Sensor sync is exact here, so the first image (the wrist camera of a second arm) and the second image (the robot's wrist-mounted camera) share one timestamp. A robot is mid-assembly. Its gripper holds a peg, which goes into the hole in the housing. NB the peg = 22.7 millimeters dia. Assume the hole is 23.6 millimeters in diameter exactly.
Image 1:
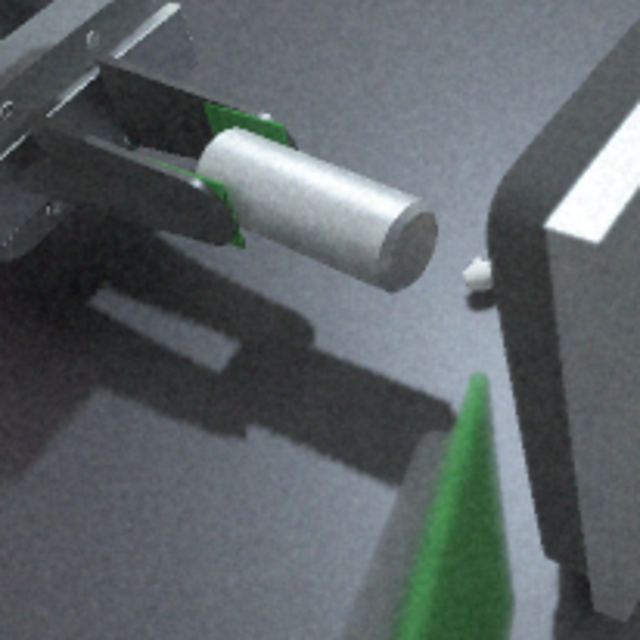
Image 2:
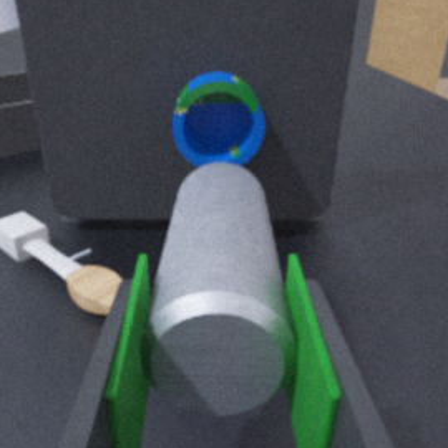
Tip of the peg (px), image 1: (414, 250)
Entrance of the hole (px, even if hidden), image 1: (559, 272)
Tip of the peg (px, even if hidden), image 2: (221, 202)
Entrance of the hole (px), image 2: (218, 128)
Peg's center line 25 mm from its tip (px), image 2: (220, 246)
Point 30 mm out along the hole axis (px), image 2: (220, 159)
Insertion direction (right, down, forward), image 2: [-0.01, -0.48, 0.88]
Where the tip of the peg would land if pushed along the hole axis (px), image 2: (218, 153)
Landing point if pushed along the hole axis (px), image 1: (562, 300)
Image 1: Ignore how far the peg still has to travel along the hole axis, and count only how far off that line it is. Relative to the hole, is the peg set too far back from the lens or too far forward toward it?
Too far back from the lens, 6.8 mm.
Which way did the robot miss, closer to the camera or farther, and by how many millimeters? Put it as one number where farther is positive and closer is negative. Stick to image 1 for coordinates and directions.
+6.8 mm
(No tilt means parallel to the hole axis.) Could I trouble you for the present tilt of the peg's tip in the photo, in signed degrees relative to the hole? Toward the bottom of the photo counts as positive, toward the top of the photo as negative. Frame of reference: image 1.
+3°
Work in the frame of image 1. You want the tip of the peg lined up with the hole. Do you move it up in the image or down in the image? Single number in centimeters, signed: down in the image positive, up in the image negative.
-0.54
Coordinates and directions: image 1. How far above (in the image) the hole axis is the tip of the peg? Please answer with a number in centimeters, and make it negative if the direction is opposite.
-0.54
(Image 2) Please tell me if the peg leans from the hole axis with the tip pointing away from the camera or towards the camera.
Away
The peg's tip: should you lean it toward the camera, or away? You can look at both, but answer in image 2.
toward
